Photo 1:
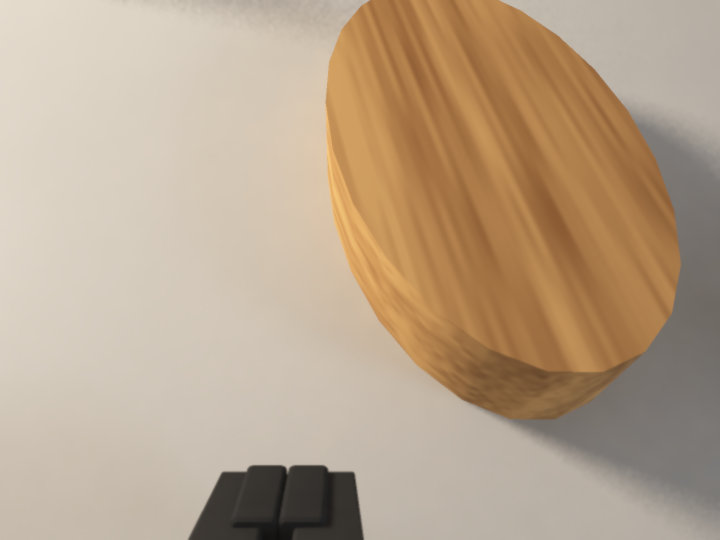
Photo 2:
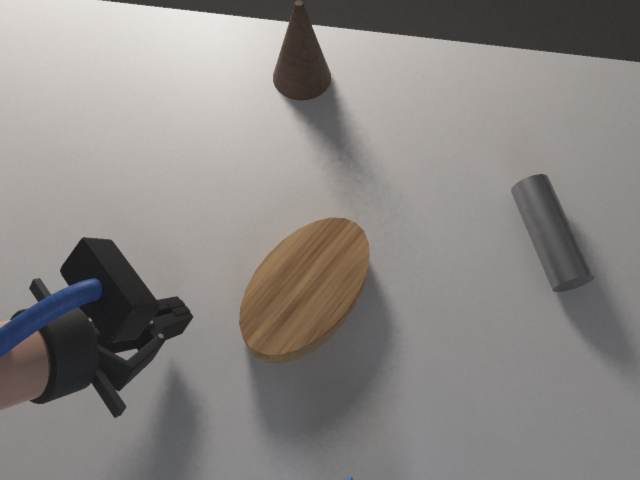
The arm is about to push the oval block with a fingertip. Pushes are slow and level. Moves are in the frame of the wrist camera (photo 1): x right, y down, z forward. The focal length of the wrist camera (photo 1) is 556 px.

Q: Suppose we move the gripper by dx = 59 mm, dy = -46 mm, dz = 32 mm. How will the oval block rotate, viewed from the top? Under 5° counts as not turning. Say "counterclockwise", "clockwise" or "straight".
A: counterclockwise

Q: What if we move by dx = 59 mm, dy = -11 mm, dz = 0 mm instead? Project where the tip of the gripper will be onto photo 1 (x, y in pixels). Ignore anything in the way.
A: (603, 469)

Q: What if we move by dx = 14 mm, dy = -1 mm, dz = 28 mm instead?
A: (363, 466)

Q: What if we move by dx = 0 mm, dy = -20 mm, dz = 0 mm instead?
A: (288, 422)

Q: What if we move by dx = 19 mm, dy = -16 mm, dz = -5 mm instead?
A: (393, 449)
